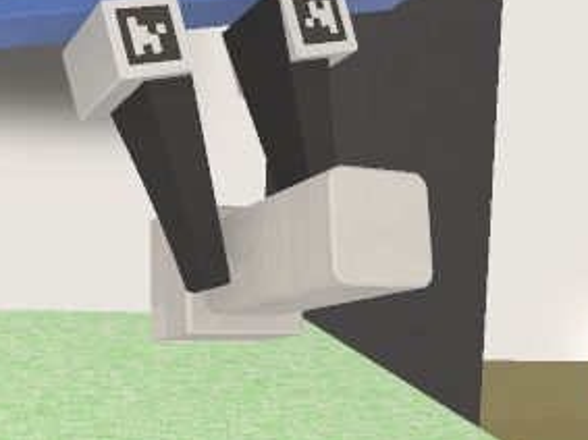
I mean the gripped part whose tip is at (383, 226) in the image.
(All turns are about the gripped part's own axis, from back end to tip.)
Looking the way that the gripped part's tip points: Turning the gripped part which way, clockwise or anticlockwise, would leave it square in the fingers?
clockwise
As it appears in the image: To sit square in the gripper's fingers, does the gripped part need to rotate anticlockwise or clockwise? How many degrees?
15 degrees anticlockwise
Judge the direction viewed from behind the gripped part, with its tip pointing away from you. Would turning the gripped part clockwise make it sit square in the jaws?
yes
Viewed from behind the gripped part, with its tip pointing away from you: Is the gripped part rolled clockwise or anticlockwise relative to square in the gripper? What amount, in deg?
15 degrees anticlockwise
